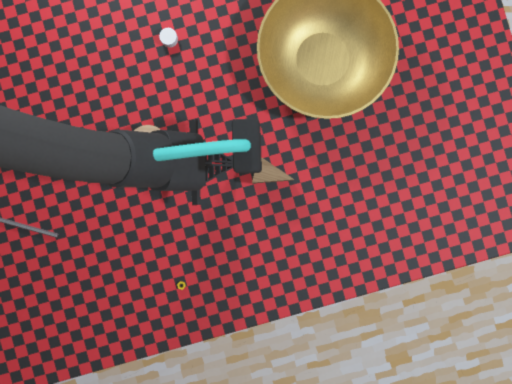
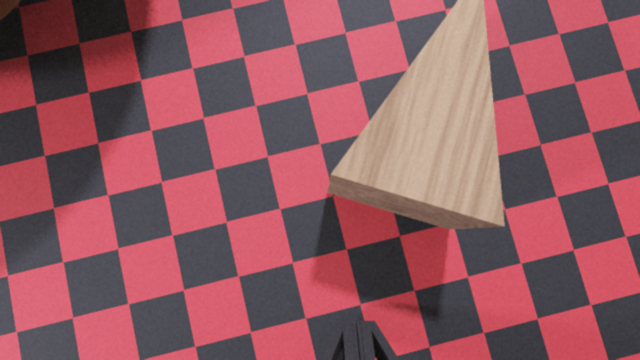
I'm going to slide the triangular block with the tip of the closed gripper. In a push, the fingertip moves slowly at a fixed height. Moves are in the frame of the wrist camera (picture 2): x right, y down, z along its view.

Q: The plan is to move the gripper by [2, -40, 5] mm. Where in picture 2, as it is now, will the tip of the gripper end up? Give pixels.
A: [362, 175]

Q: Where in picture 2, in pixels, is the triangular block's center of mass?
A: [418, 139]

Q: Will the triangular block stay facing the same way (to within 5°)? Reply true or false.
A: false
